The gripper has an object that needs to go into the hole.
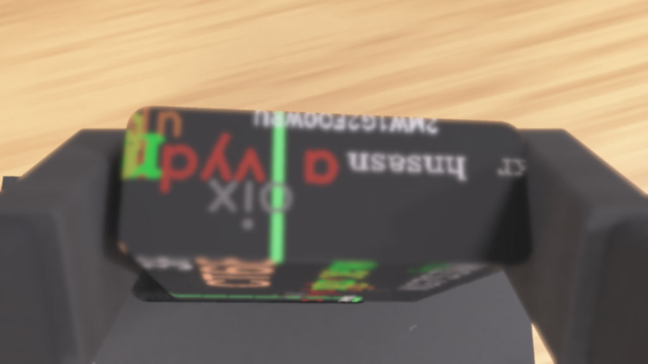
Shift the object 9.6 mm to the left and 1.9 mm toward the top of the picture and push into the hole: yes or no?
No. Tilt the object's back end 2.3 degrees to the left, pivoting on its leading end. Then make that move, and slide it straight in.

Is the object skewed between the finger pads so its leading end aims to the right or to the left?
left
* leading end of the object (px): x=300, y=252
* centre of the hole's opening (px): x=255, y=253
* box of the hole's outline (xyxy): [128, 204, 375, 303]
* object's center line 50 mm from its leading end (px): x=331, y=187
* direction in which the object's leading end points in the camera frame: [-0.12, 0.27, 0.96]
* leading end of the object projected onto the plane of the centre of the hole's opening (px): x=297, y=262
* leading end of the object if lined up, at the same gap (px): x=253, y=242
